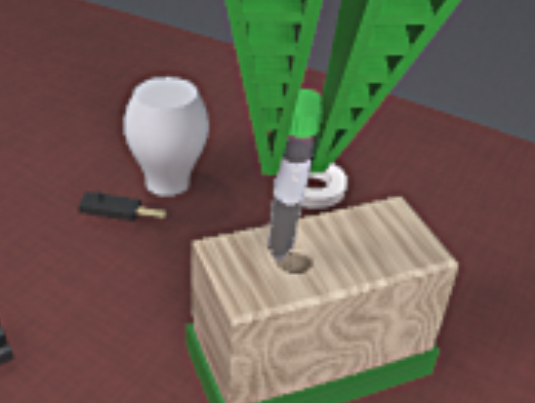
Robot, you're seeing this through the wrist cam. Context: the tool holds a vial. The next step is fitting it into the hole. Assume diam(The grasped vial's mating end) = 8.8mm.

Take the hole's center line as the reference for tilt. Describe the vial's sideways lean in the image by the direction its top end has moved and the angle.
Right, 3°
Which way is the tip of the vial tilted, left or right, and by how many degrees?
Left, 3 degrees
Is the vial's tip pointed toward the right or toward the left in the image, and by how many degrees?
Toward the left, 3°
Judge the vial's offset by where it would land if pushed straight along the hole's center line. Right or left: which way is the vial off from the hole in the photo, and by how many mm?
Left, 5.4 mm
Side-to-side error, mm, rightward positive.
-5.4 mm
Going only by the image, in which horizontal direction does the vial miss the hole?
Leftward
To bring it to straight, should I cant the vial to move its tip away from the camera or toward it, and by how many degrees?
Tip toward the camera, 12°
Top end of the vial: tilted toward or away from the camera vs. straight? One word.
toward
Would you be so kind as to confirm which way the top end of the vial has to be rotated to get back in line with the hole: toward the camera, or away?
Away
